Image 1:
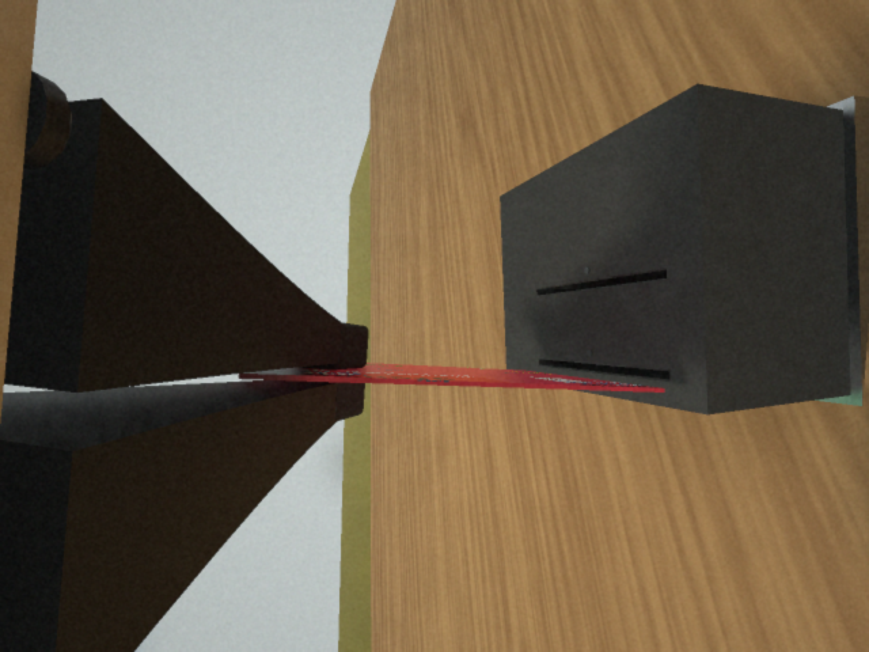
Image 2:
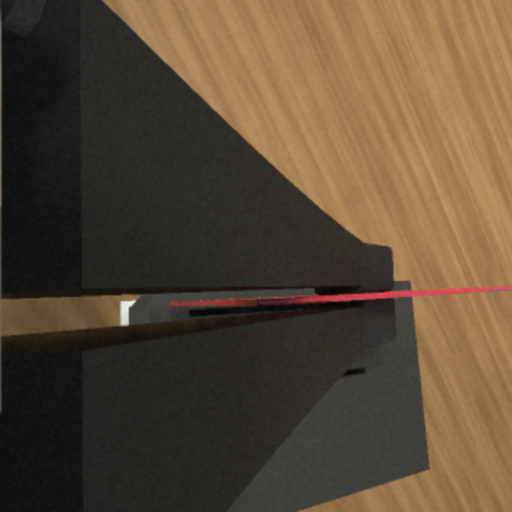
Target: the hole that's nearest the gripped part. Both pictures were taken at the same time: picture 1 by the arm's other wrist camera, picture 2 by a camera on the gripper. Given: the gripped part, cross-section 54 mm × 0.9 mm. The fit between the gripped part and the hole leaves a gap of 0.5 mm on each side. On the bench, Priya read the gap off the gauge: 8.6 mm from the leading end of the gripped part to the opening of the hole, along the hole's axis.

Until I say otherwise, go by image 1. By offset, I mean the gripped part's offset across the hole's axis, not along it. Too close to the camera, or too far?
Too close.
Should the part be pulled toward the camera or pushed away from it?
pushed
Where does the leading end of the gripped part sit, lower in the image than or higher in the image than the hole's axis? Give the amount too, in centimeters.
Lower, 0.30 cm
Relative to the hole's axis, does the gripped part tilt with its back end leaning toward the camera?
Yes
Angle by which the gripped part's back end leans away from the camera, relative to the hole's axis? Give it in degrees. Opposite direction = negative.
-3
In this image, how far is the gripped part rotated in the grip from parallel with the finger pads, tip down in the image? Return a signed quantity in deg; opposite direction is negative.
0
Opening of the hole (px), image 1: [590, 367]
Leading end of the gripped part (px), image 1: [581, 379]
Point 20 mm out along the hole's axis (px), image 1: [531, 372]
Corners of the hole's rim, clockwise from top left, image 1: [538, 359], [667, 371], [667, 379], [538, 364]
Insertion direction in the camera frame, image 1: [0.94, -0.04, 0.34]
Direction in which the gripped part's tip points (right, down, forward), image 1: [0.93, 0.07, 0.37]
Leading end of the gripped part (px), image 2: [270, 298]
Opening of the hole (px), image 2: [283, 307]
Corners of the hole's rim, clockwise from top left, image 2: [190, 309], [358, 300], [359, 305], [191, 316]
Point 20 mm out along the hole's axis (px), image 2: [307, 299]
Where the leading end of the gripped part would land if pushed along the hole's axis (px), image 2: [261, 302]
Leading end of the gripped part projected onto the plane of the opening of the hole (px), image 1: [607, 376]
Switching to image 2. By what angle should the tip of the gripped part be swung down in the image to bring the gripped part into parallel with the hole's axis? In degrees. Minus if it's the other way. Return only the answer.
6
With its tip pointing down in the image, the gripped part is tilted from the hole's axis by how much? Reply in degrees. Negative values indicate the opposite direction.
-6
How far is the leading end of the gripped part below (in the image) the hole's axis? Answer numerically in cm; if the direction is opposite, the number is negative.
-0.39
